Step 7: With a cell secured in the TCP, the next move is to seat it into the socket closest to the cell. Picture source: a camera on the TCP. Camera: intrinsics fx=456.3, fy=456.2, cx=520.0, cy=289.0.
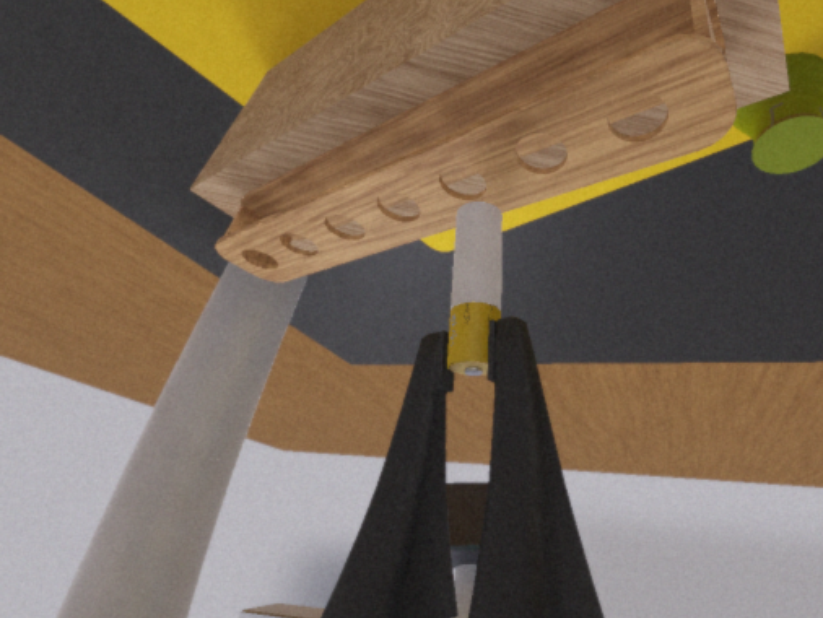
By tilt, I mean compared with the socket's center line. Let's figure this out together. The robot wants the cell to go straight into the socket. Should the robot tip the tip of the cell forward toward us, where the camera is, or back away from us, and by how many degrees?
Back away from us, 3 degrees.
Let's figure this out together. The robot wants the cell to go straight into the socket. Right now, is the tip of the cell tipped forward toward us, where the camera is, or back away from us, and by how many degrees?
Forward toward us, 3 degrees.
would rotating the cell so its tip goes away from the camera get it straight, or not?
yes
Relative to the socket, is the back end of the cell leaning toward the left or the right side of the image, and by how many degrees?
Toward the right side, 8 degrees
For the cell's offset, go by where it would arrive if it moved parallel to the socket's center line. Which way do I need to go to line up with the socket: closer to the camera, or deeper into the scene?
Closer to the camera.
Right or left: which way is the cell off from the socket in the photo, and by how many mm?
Right, 7.3 mm
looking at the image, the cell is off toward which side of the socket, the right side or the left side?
the right side
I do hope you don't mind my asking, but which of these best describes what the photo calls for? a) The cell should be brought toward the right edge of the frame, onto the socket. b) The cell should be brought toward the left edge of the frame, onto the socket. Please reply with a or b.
b
